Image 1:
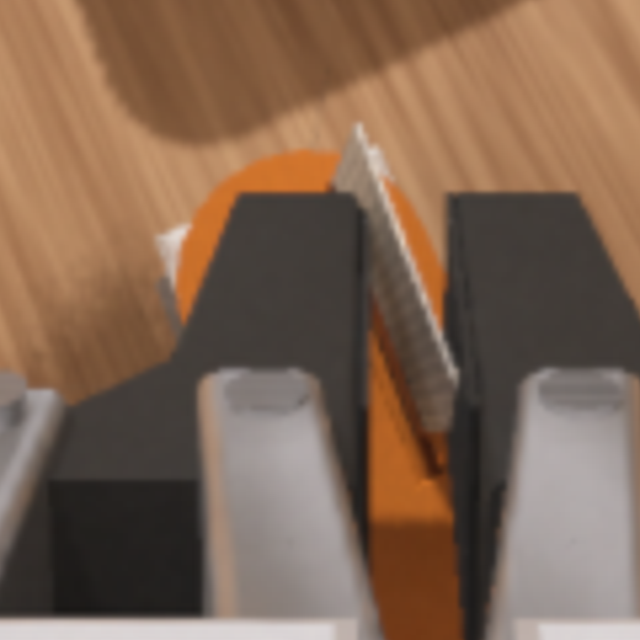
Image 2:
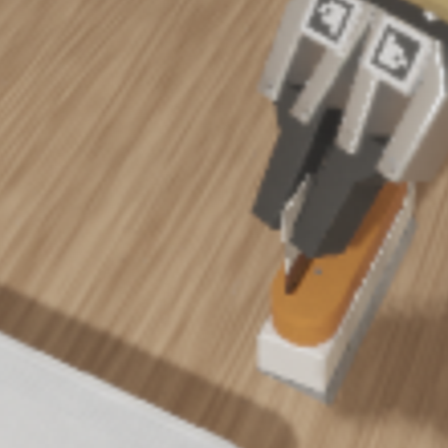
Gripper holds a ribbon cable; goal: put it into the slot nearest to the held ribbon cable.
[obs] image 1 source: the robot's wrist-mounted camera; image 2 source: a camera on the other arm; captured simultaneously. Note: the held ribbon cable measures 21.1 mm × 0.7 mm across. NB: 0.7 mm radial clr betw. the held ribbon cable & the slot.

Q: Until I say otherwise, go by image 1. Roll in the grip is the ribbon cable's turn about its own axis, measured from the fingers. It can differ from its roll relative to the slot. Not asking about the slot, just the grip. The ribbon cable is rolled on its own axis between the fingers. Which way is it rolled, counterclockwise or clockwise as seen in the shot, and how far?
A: Counterclockwise, 21°

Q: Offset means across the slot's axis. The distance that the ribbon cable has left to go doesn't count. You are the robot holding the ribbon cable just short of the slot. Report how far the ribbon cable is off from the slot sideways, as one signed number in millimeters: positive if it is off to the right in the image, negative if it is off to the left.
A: -0.9 mm

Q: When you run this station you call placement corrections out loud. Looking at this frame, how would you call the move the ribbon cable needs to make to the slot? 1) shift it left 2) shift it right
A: 2

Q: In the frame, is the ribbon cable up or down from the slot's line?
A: It's up from the line in the frame.

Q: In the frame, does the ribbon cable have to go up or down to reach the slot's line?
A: It has to go down in the frame.

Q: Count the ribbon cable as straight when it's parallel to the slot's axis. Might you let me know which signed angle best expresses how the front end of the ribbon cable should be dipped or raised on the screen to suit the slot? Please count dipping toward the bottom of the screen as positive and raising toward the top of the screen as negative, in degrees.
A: +3°

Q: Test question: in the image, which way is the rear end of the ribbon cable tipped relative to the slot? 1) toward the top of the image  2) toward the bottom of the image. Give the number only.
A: 2

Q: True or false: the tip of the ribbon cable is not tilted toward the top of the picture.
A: False

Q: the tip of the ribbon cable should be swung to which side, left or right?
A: right
